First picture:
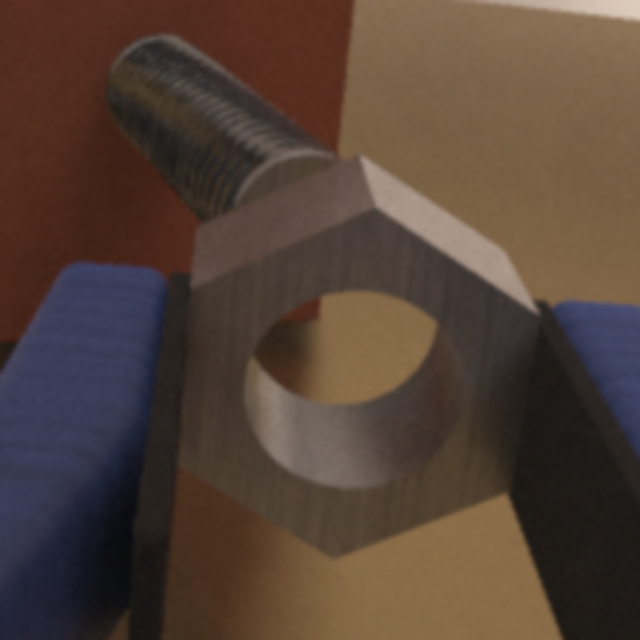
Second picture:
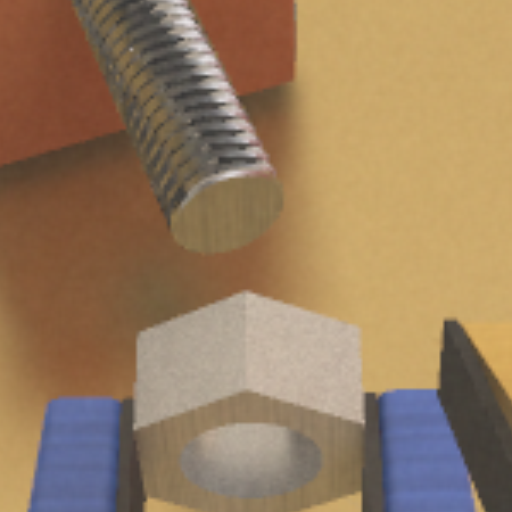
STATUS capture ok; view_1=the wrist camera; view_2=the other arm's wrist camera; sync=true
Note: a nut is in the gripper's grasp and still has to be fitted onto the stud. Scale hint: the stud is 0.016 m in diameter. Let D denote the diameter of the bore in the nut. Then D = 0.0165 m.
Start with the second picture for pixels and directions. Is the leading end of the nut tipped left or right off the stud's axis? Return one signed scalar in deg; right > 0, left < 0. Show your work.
Leading end at [250, 364]
10 mm back along its center line: [251, 435]
If it were straight, that would be at [279, 431]
The difference has a component of 27.7 px left
At about 8.63 px/mm, that's 27.7 / 8.63 = 3.2 mm
Its back end leans asin(3.2 / 10) = 19° that way, so its leading end points right
Final answer: 19
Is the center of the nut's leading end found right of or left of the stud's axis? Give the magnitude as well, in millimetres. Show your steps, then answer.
Leading end at [250, 364], stud at [229, 215]
Gap along the axis ≈ 22.6 mm
Pushed straight on, it lands at [190, 227]
Its miss has a component of 40.8 px left
Scale that way ≈ 7.84 px/mm
Offset = 40.8 / 7.84 = 5.2 mm
Final answer: 5.2 mm left
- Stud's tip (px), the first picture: [299, 221]
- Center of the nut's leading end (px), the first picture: [340, 318]
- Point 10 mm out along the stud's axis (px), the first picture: [338, 258]
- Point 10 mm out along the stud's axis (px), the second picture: [256, 272]
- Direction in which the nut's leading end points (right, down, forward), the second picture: [0.02, -0.81, 0.58]
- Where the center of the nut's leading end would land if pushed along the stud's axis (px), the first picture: [250, 224]
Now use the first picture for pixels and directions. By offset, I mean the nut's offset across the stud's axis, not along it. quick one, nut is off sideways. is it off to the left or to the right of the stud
to the left
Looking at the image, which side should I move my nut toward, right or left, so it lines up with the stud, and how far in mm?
Right, 5.3 mm
